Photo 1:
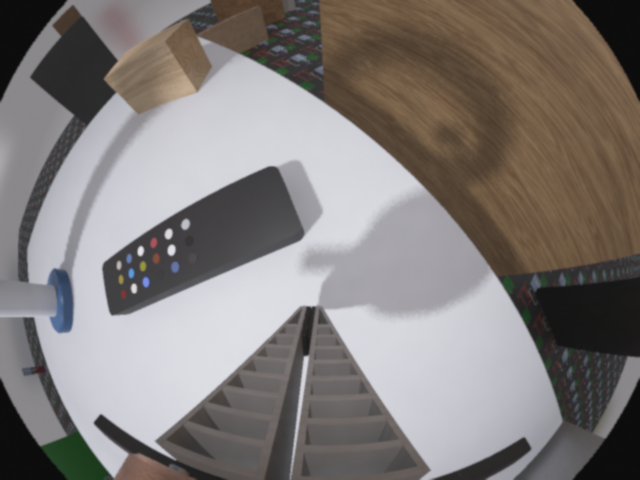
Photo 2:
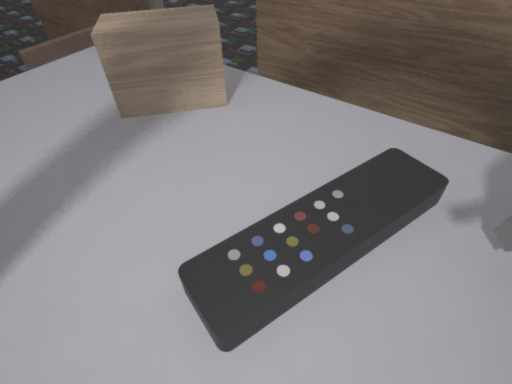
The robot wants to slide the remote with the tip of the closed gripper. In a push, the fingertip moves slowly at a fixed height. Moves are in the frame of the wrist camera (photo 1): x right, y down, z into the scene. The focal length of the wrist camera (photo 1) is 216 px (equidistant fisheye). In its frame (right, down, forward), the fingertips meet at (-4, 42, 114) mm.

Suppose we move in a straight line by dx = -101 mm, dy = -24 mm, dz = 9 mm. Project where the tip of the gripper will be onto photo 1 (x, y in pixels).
(167, 265)

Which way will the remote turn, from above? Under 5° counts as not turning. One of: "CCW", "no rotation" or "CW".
no rotation

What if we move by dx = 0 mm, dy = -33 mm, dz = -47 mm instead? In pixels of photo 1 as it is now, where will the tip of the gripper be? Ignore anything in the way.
(305, 268)

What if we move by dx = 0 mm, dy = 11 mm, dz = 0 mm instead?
(312, 334)
